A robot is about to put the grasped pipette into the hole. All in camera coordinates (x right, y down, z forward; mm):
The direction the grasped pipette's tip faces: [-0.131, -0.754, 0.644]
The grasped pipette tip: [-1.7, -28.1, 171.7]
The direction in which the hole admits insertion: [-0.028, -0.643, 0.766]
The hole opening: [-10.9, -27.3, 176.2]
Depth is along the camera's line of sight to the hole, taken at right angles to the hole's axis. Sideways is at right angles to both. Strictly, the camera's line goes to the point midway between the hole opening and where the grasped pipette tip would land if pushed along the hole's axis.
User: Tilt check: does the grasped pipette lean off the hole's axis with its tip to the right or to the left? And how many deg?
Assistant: left, 6 deg
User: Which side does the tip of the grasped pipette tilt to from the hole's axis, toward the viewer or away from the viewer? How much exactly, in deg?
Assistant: toward, 9 deg
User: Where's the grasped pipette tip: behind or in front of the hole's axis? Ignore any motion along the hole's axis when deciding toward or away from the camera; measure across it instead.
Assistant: in front
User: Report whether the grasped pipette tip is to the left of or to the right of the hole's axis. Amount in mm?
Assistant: right, 9.1 mm
